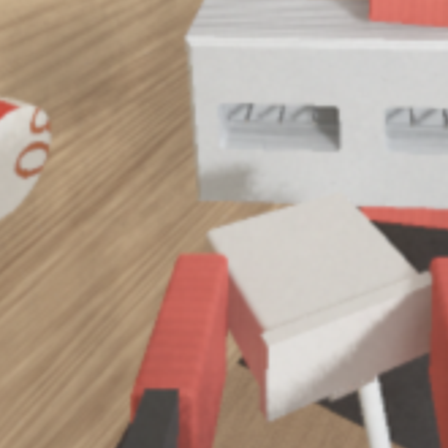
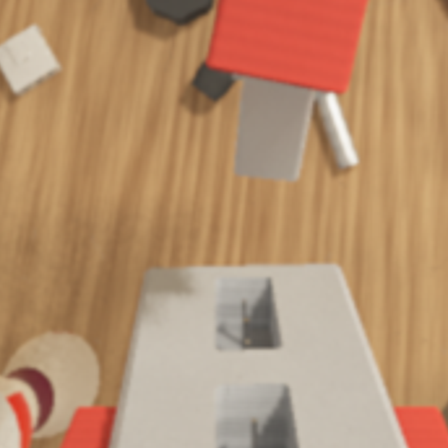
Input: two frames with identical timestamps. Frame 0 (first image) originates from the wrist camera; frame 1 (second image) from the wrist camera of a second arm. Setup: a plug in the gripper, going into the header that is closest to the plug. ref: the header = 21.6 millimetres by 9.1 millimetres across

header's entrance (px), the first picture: [278, 127]
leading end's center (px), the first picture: [276, 237]
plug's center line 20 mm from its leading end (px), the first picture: [348, 337]
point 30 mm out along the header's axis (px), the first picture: [249, 258]
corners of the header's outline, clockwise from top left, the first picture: [216, 102], [339, 105], [340, 152], [219, 148]
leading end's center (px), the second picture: [268, 119]
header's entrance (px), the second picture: [245, 310]
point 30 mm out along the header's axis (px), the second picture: [246, 108]
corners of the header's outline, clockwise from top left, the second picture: [214, 277], [271, 276], [283, 349], [215, 351]
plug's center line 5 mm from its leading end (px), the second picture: [272, 94]
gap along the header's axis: 29 mm
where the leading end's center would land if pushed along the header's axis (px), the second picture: [268, 322]
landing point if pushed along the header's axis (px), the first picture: [300, 112]
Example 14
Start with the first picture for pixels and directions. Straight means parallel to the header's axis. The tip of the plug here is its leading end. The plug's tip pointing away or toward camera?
away
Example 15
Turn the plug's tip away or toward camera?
toward
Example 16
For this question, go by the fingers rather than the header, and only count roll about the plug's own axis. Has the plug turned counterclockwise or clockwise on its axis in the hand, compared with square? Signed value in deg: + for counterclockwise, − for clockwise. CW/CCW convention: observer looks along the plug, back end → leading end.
-1
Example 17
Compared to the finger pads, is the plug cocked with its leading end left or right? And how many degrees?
left, 29 degrees
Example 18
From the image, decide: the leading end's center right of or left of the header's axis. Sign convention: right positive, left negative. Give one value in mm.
3
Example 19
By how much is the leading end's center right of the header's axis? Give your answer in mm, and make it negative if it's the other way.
3
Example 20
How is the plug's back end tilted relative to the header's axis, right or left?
right
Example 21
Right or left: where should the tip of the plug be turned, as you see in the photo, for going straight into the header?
right
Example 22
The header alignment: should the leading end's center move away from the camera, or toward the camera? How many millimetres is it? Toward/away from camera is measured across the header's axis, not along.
away, 4 mm
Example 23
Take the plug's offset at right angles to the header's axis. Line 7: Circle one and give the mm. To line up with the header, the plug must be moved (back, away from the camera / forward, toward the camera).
Back, away from the camera, 4 mm
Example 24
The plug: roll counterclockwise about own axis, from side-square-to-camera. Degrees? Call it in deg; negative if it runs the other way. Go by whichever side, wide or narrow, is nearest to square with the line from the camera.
-32
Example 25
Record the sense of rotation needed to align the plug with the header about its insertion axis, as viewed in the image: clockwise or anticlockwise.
anticlockwise
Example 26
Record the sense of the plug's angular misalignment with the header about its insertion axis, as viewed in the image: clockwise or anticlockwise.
clockwise
